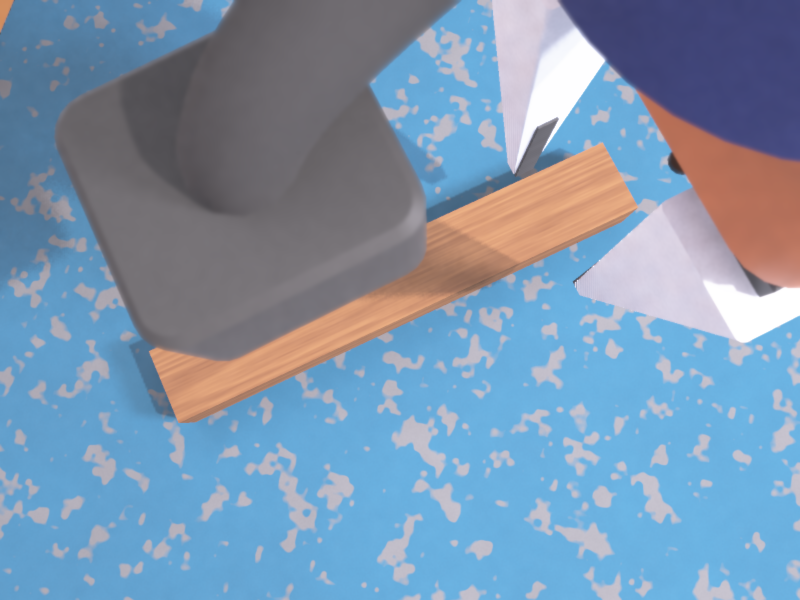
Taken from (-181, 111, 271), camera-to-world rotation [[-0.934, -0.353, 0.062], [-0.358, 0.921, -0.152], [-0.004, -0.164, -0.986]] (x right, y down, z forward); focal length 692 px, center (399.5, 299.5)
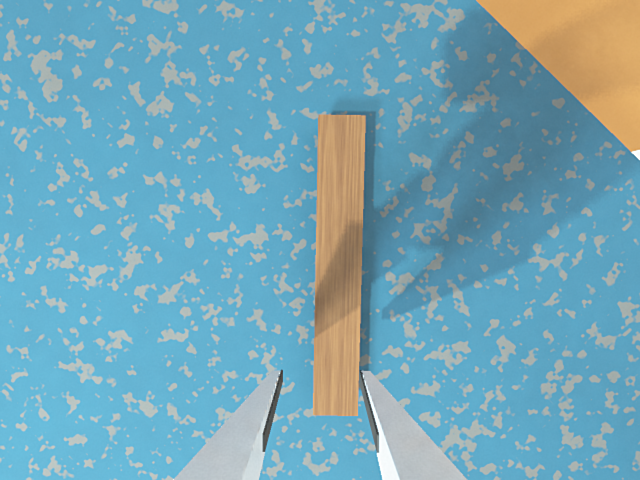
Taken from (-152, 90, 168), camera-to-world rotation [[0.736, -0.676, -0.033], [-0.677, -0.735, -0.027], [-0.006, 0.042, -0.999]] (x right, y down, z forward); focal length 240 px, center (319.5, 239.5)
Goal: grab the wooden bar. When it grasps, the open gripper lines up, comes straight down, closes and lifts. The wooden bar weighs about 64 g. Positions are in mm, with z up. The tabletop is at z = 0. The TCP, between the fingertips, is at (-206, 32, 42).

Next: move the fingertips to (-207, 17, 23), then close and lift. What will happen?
The fingers miss it, and close on air.

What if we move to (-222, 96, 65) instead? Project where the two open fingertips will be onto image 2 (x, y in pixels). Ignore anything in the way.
(148, 327) and (241, 328)

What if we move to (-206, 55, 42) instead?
(253, 345) and (330, 345)
